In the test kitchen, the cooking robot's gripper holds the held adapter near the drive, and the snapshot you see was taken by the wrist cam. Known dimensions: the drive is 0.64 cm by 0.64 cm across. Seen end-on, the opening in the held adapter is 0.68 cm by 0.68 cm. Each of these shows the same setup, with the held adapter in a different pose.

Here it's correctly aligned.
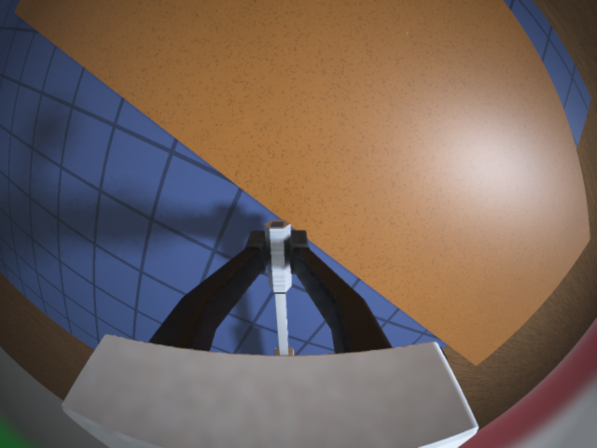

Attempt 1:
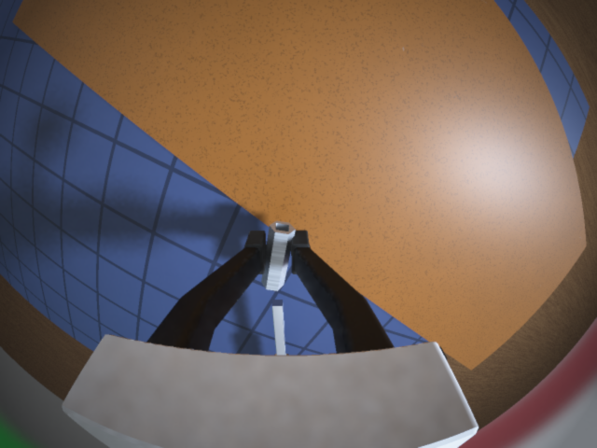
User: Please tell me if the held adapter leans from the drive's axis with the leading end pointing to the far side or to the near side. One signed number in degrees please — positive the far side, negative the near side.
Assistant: 8
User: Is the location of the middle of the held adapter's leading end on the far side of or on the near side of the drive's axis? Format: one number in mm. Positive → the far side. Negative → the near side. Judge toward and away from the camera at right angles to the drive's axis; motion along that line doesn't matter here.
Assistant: 1.5

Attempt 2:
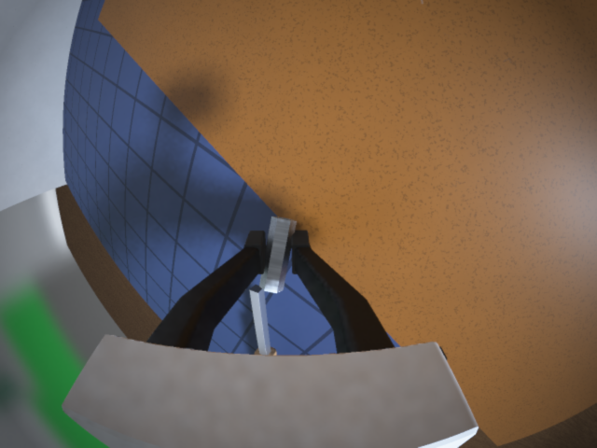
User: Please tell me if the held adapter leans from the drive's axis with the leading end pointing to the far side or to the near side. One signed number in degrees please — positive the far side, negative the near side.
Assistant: -16
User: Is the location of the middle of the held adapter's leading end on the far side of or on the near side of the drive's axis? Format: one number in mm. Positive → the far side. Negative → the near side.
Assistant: -6.9

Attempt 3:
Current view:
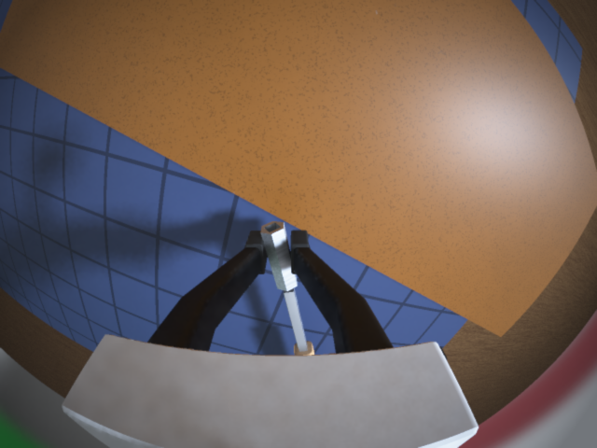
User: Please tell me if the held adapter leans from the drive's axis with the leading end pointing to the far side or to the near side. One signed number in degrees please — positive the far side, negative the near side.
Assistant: 4
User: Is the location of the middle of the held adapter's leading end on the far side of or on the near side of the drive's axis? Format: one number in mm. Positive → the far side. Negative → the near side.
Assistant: -0.1

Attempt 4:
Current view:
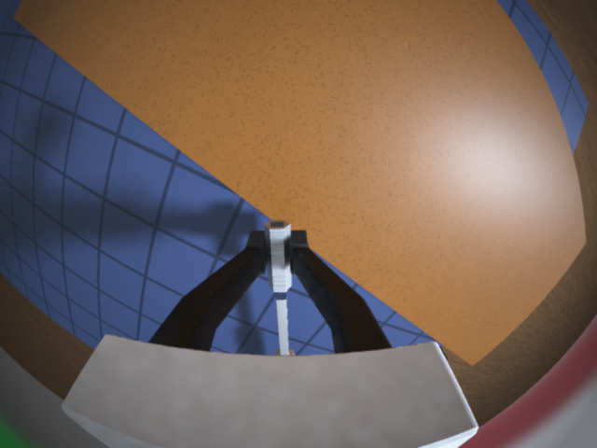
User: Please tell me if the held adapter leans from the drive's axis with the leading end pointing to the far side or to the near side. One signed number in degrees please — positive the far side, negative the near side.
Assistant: 0
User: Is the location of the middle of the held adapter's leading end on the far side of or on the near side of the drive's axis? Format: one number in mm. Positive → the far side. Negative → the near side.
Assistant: -3.2
